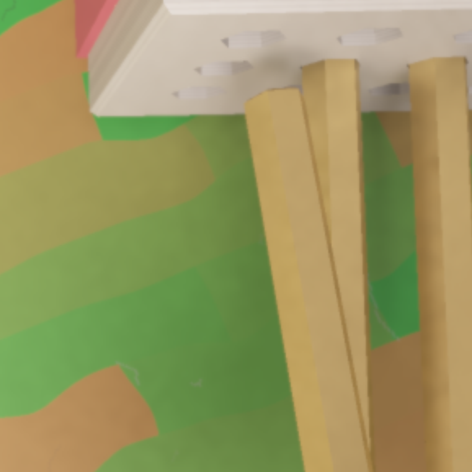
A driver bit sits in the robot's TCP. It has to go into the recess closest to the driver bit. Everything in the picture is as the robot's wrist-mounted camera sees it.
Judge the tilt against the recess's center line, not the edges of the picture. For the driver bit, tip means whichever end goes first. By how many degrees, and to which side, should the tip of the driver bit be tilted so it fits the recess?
7° to the right

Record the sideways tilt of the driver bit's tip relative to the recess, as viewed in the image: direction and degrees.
Left, 7°

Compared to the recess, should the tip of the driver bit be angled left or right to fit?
Right.

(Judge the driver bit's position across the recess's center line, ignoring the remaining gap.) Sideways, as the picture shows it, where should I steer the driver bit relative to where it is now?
Further left

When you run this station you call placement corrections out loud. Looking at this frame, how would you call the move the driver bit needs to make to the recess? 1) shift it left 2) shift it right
1

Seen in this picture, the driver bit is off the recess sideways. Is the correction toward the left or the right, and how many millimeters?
Toward the left, 2.3 mm

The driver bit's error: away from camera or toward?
Away from the camera.

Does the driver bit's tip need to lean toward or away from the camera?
It needs to lean toward the camera.

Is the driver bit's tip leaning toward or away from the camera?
It's leaning away from the camera.

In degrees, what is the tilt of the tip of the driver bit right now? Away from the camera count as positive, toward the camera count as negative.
+11°
